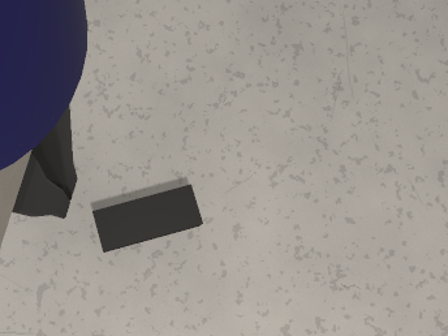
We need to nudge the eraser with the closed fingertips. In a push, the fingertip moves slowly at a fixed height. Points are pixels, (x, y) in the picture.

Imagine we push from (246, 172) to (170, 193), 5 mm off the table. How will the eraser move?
It slides, and turns counterclockwise by about 15° (seen from above).
